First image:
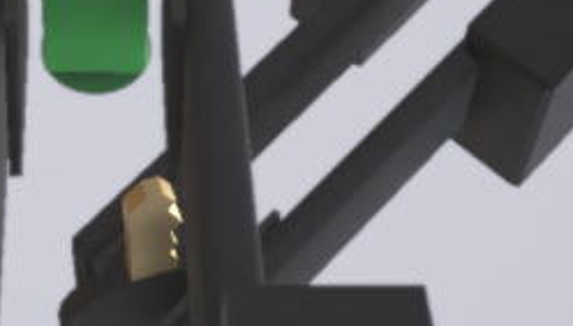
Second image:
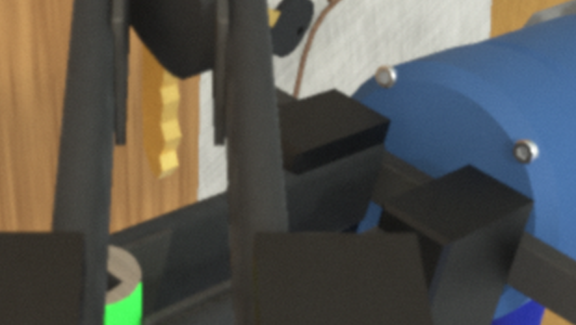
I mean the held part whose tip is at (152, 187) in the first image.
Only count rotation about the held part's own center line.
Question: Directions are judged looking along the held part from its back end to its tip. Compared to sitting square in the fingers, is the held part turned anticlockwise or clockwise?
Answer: Anticlockwise

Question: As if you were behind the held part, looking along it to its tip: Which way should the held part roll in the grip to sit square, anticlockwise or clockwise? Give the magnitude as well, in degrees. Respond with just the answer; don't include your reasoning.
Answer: Clockwise, 29°

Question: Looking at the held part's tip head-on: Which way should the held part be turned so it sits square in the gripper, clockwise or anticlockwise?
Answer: Anticlockwise

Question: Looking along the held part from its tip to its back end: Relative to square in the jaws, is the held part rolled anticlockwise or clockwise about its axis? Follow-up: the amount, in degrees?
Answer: Clockwise, 29°
